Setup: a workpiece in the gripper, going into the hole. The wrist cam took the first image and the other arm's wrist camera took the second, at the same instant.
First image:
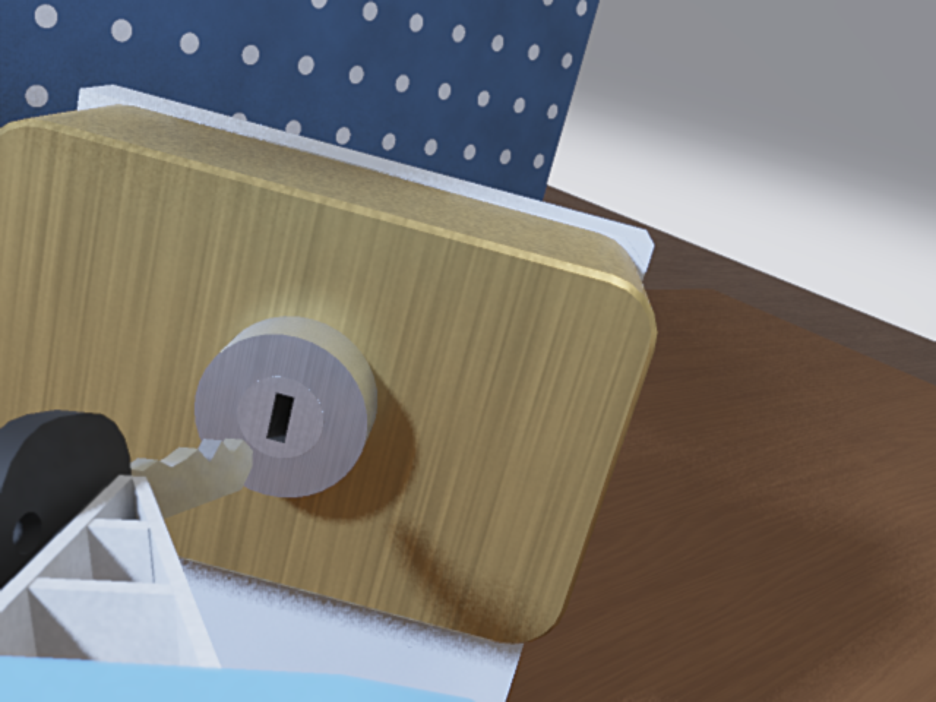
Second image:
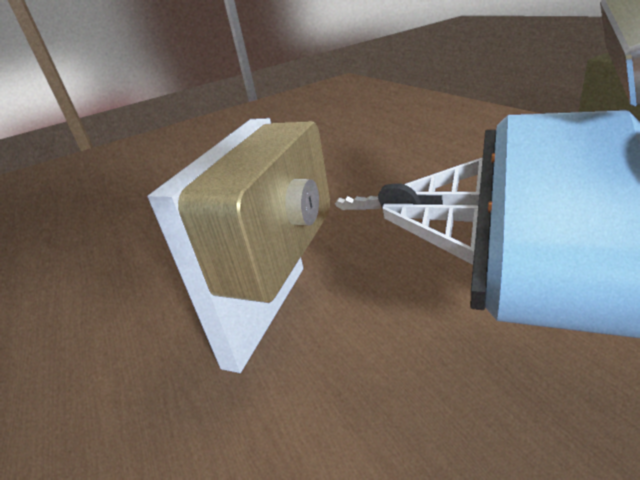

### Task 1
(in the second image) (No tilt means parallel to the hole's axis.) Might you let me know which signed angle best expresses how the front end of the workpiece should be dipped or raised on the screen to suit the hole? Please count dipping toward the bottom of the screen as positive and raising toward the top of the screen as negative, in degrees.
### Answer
-3°
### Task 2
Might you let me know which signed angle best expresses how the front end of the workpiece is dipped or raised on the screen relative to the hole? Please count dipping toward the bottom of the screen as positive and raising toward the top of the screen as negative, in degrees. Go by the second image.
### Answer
+3°
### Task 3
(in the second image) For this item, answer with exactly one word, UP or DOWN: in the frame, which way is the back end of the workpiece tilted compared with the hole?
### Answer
UP
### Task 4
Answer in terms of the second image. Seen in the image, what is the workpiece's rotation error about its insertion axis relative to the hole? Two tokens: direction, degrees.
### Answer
anticlockwise 14
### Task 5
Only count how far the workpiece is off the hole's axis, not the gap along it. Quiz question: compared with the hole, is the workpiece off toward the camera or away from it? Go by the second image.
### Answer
Toward it
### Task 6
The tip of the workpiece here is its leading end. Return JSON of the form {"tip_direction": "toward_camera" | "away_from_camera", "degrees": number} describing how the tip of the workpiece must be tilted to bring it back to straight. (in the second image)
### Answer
{"tip_direction": "toward_camera", "degrees": 18}
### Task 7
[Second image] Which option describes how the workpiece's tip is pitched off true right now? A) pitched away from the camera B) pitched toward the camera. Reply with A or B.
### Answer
A
